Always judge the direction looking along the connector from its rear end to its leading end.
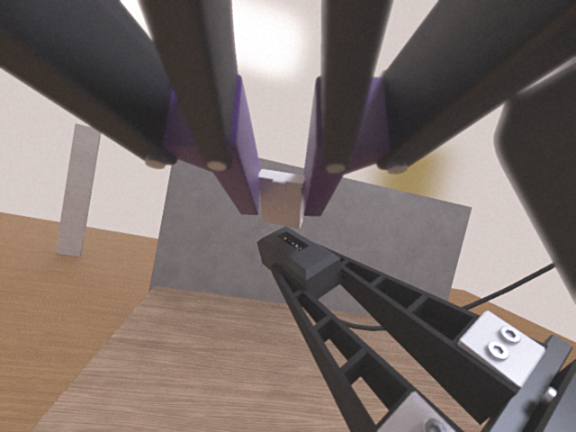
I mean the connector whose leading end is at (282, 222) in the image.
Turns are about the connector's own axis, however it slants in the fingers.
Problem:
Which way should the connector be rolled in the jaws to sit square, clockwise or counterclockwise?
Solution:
counterclockwise
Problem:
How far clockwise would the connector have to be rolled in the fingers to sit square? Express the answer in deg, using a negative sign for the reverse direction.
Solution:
-15
